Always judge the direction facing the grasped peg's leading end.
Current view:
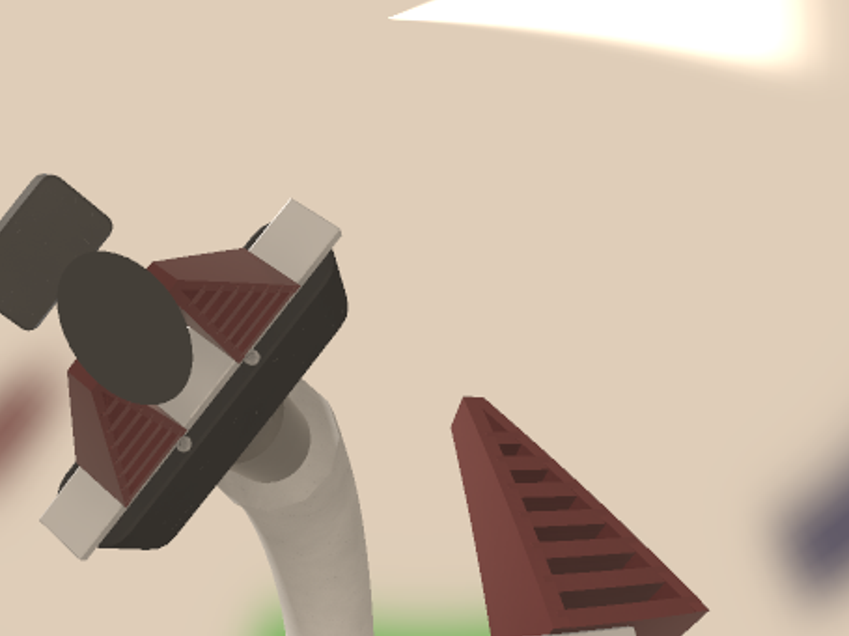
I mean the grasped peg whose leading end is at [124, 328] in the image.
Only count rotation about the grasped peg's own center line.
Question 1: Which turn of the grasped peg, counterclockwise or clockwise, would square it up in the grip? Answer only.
Counterclockwise

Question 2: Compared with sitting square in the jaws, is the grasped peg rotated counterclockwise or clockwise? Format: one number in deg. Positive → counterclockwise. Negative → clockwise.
-17

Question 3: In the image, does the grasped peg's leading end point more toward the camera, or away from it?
Toward
